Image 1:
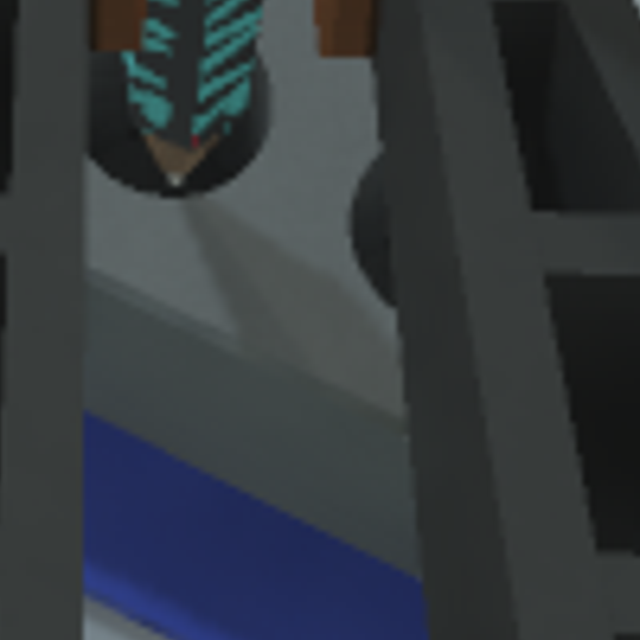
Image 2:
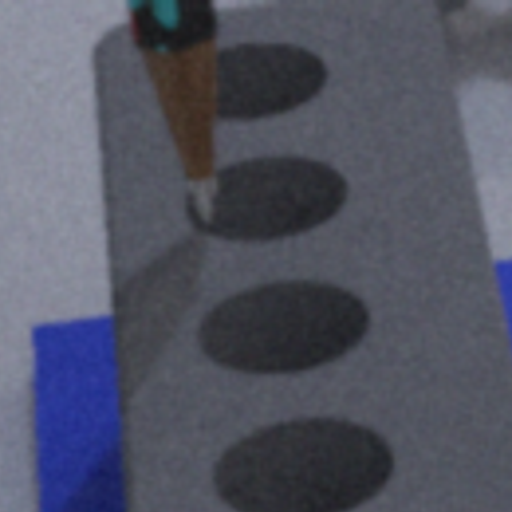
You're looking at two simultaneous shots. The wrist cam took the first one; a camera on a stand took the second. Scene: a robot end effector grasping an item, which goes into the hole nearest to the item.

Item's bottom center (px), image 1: (174,179)
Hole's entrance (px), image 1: (169,98)
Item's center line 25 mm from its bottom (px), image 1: (188,44)
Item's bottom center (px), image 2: (207,220)
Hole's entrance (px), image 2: (266,198)
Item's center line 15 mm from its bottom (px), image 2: (179,54)
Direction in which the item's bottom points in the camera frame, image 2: [0.07, 0.74, 0.67]
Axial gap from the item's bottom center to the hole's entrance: 0.2 mm
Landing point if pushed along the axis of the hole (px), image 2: (208,222)
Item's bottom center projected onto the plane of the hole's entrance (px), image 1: (174,179)
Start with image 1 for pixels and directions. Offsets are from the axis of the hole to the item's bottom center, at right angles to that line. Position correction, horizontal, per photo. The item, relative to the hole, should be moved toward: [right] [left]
Left
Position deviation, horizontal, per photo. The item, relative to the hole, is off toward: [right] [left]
Right
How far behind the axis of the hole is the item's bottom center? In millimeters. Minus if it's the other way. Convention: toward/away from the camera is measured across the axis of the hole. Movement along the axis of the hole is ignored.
-5.5
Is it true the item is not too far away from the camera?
Yes
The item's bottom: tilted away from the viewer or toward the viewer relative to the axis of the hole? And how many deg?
0°
